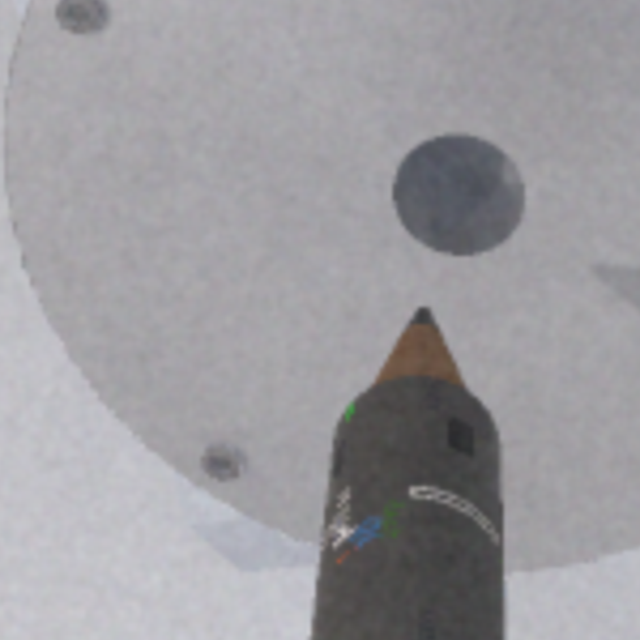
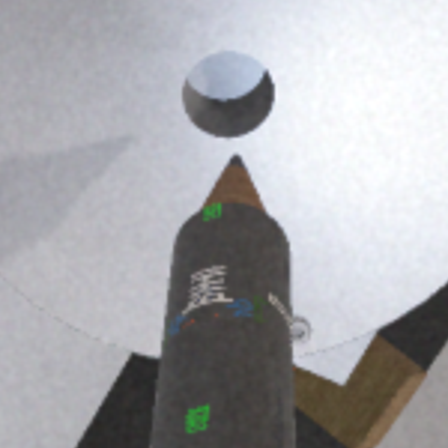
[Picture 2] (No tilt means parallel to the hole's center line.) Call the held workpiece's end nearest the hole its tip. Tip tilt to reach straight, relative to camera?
5° away from the camera.
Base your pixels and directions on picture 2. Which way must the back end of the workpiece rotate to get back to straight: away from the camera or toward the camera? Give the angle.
Toward the camera, 5°
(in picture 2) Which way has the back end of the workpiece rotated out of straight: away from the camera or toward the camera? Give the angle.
Away from the camera, 5°
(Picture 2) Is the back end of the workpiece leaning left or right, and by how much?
Left, 4°
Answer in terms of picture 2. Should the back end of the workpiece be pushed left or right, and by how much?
Right, 4°
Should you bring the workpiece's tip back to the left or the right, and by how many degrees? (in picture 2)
The left, 4°
